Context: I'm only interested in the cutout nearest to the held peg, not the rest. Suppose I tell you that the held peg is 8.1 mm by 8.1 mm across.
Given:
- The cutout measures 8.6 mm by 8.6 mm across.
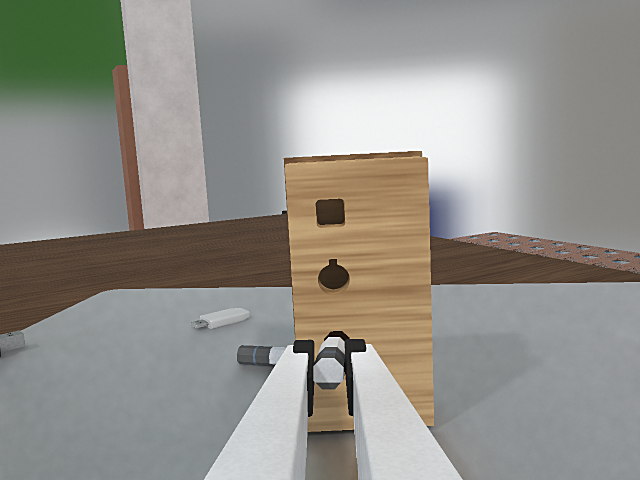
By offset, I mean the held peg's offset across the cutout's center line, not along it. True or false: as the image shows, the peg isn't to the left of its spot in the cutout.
False
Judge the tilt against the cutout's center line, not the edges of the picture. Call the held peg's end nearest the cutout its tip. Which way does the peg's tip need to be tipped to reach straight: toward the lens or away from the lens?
Toward the lens, by 10°.
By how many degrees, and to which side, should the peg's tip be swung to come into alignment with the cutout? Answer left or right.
3 degrees, left
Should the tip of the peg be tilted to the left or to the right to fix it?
The tip should be tilted to the left.
